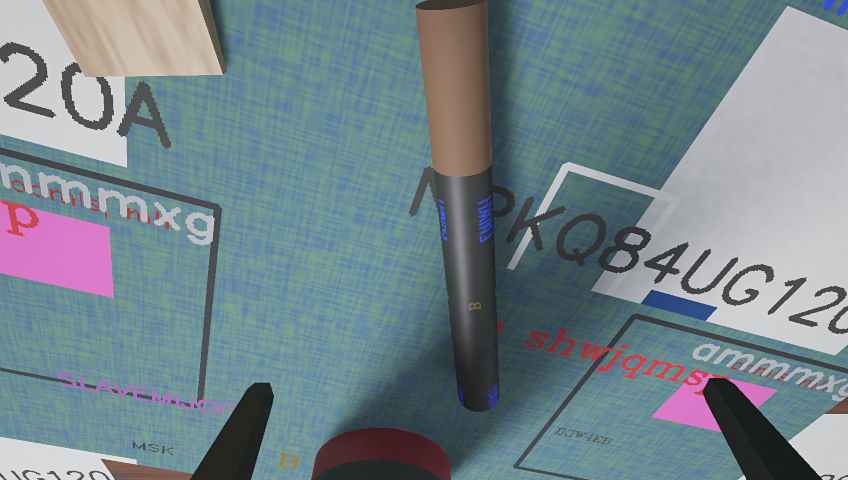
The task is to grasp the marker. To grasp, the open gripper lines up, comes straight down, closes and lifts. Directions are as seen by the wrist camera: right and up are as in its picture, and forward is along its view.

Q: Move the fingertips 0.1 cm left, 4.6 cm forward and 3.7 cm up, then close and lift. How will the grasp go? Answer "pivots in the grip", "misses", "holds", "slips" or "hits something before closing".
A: holds

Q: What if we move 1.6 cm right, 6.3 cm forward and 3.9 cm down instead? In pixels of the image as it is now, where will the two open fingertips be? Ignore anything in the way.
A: [380, 448] and [640, 446]
